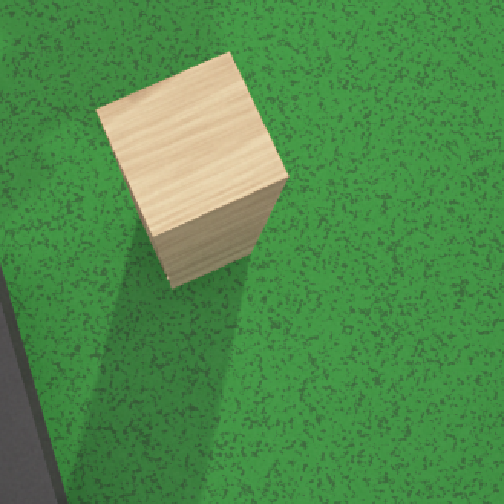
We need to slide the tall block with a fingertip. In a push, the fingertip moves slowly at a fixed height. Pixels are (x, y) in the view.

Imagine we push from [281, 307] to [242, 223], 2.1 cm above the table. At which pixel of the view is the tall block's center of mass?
[193, 200]

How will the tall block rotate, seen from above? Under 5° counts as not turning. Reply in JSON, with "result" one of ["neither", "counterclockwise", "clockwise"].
{"result": "counterclockwise"}
